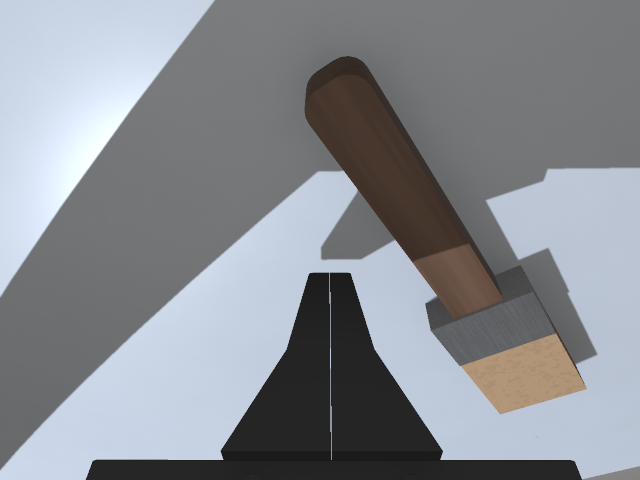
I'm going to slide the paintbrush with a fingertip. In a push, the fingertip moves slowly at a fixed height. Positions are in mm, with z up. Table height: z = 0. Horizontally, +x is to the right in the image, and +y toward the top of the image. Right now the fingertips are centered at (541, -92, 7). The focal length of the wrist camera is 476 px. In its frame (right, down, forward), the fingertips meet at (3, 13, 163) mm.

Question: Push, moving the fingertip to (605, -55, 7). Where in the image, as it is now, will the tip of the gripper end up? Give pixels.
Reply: (552, 186)

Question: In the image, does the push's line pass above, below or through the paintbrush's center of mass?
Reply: Above it

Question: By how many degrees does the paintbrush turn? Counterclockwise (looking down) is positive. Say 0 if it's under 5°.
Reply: -35

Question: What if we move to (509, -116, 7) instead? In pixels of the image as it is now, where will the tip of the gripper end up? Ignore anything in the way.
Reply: (244, 321)

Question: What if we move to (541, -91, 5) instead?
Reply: (329, 271)

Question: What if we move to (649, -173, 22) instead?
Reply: (581, 439)
